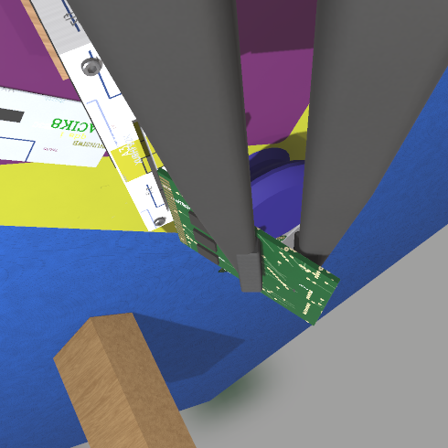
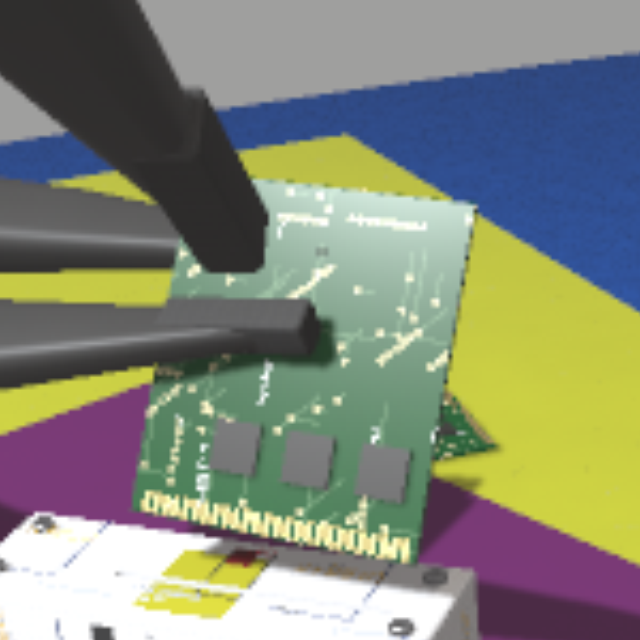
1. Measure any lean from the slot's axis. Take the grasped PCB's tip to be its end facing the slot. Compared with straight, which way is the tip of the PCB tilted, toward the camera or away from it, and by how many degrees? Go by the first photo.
Toward the camera, 6°
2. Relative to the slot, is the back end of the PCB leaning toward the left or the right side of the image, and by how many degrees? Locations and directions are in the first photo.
Toward the right side, 29 degrees
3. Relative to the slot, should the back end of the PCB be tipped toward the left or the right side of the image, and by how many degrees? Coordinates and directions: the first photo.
Toward the left side, 29 degrees
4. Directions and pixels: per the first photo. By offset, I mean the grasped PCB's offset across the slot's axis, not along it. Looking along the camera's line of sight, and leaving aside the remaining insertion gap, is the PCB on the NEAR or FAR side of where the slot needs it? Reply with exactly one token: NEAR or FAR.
FAR
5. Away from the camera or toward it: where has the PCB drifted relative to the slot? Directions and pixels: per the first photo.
Away from it
